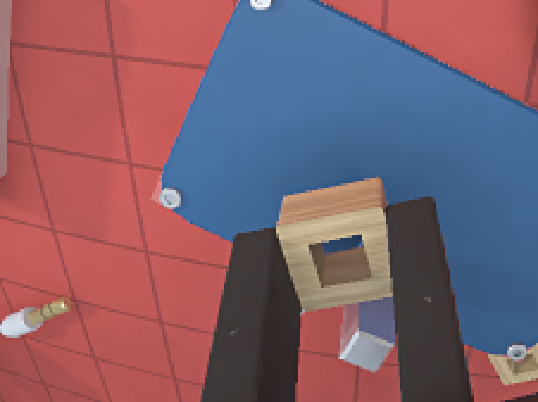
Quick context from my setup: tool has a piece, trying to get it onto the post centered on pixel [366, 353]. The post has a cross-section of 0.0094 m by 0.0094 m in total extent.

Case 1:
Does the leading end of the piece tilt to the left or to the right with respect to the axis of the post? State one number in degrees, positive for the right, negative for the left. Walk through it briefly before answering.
Leading end at (343, 229)
10 mm back along its center line: (341, 255)
If it were straight, that would be at (340, 252)
The difference has a component of 1.0 px to the right
At about 5.4 px/mm, that's 1.0 / 5.4 = 0.2 mm
Its back end leans asin(0.2 / 10) = 1° that way, so its leading end points to the left
=> -1
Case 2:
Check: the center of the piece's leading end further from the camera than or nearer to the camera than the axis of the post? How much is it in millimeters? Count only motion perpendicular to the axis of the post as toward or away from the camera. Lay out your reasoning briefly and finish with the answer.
Leading end at (343, 229), post at (366, 353)
Gap along the axis ≈ 3.5 mm
Pushed straight on, it lands at (343, 221)
Its miss has a component of 130.5 px nearer to the camera
Scale that way ≈ 3.95 px/mm
Offset = 130.5 / 3.95 = 33.0 mm
=> 33.0 mm nearer
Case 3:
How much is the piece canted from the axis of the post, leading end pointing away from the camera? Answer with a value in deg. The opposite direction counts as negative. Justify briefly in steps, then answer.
Leading end at (343, 229)
10 mm back along its center line: (341, 255)
If it were straight, that would be at (340, 252)
The difference has a component of 3.1 px further from the camera
At about 4.69 px/mm, that's 3.1 / 4.69 = 0.7 mm
Its back end leans asin(0.7 / 10) = 4° that way, so its leading end points nearer to the camera
=> -4
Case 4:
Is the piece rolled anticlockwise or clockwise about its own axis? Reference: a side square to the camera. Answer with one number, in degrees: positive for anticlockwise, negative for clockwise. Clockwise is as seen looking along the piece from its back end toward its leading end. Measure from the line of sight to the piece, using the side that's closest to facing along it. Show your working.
Across its leading end, its midline runs from (295, 238) to (391, 219)
Square to the camera, that would run from (293, 225) to (392, 232)
So it's rolled about 17° anticlockwise
=> 17
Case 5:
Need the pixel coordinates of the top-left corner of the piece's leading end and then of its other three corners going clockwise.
(282, 196), (380, 176), (401, 260), (308, 277)
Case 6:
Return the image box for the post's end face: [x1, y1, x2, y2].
[343, 335, 390, 371]
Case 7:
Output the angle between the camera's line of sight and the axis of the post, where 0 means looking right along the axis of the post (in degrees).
37
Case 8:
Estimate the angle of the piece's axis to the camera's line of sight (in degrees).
30
